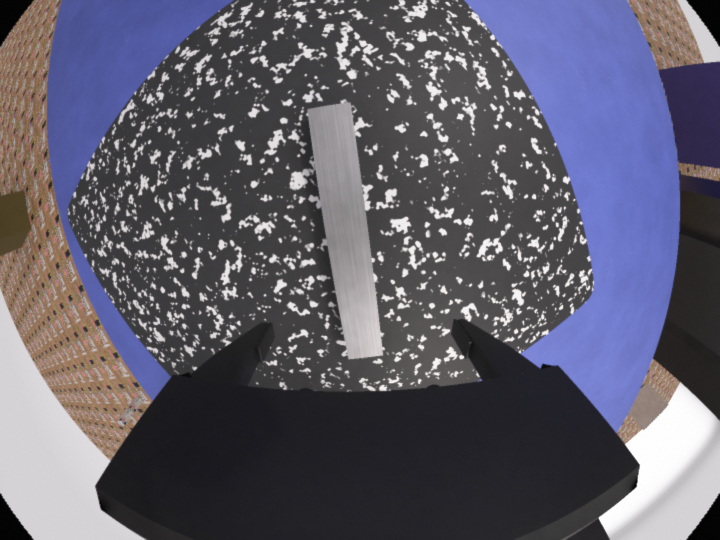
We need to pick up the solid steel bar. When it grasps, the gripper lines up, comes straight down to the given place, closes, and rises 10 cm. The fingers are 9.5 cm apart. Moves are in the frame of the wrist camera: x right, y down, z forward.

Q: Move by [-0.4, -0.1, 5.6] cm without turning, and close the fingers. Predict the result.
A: It swings in the fingers, since they grip too far from its center of mass.

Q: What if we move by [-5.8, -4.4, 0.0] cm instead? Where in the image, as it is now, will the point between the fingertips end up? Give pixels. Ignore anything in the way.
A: [254, 246]

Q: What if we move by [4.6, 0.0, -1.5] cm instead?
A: [458, 334]

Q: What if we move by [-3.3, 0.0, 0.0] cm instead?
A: [300, 329]
